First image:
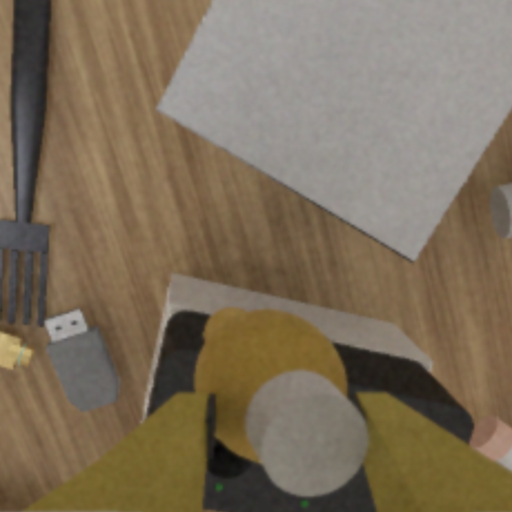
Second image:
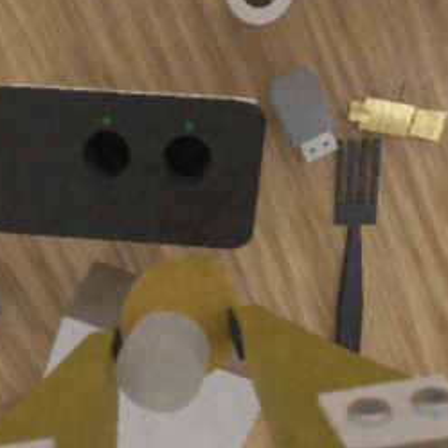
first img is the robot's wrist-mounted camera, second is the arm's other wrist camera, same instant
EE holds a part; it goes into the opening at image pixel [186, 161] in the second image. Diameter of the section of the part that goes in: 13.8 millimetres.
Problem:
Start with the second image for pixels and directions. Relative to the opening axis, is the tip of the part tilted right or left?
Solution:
Right
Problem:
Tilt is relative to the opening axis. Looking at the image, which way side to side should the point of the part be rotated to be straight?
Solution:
Left
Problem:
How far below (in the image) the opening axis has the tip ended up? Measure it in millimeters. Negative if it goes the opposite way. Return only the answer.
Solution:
34.1
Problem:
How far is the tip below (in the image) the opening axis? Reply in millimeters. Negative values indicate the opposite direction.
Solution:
34.1
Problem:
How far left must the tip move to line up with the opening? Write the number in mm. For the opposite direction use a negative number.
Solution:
5.5
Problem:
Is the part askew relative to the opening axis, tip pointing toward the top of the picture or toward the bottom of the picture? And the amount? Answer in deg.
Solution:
Up, 1 deg
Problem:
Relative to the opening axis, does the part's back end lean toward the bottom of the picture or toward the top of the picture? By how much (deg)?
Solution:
Down, 1 deg
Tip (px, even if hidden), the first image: (230, 332)
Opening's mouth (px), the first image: (227, 453)
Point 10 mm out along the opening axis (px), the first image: (229, 469)
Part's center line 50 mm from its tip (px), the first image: (280, 398)
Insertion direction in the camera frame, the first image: [-0.07, -0.32, 0.95]
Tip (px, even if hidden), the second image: (201, 271)
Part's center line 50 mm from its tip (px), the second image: (176, 331)
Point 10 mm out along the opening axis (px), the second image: (186, 164)
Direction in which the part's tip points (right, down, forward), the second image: [0.21, -0.34, 0.92]
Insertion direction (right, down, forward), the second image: [0.07, -0.33, 0.94]
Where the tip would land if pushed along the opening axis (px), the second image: (201, 270)
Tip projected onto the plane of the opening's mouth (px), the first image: (229, 330)
